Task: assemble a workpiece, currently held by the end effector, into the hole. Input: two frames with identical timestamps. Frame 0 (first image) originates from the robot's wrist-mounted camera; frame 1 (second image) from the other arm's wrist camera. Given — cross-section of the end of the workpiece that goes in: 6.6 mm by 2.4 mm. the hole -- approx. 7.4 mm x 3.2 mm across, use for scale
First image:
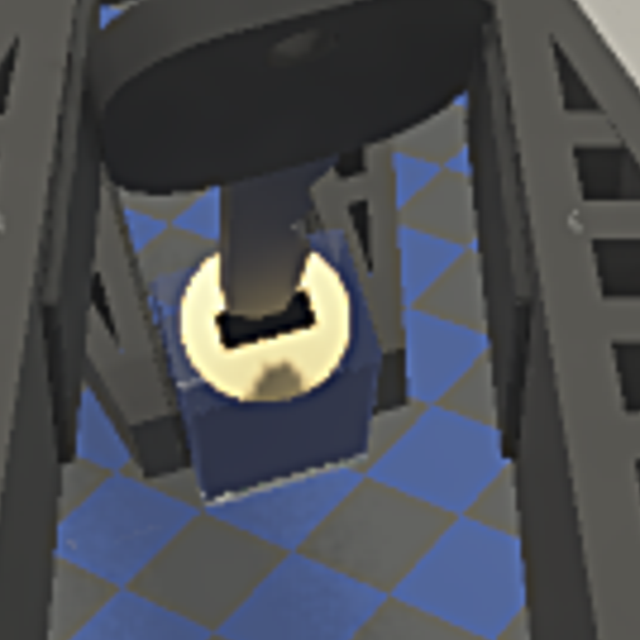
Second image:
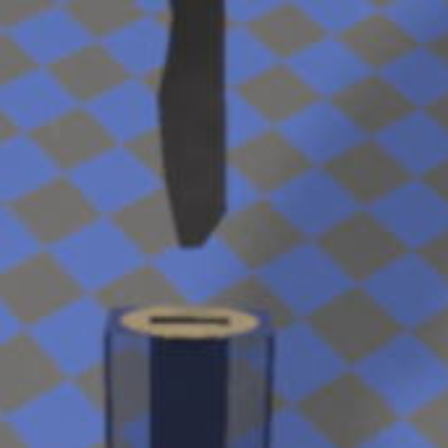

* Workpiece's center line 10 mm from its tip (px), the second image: (187, 123)
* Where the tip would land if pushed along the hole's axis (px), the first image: (266, 323)
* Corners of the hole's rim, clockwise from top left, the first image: (212, 313), (307, 287), (318, 326), (223, 352)
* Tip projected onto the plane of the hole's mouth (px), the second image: (189, 320)

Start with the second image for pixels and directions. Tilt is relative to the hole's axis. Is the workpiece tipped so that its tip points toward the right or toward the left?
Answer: Its tip points toward the right.

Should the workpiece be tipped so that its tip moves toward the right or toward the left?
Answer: Its tip should move toward the left.

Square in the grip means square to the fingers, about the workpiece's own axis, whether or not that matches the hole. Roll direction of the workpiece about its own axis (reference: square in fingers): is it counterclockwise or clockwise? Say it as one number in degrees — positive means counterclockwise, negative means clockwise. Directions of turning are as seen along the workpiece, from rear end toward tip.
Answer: +17
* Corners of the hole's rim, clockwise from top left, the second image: (149, 316), (229, 318), (230, 325), (148, 324)

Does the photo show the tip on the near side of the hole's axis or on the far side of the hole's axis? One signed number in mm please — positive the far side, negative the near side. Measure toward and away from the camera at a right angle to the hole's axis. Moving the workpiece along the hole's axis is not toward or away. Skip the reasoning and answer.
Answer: +0.3
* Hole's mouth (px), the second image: (189, 321)
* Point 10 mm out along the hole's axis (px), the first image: (264, 280)
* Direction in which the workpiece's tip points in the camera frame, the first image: [-0.08, 0.35, 0.93]
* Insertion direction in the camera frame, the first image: [-0.04, 0.34, 0.94]
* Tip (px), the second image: (190, 246)
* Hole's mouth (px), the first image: (265, 319)

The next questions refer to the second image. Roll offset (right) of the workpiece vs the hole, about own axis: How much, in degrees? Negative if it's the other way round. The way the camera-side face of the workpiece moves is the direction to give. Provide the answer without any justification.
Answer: +1
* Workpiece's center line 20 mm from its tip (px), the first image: (274, 204)
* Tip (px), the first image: (265, 298)

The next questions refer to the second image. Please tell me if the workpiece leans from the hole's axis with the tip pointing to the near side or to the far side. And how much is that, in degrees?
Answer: 0°

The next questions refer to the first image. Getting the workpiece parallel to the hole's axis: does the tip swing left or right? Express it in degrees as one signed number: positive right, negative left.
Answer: +2

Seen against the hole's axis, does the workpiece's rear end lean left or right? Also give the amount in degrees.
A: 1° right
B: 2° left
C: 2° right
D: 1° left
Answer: C
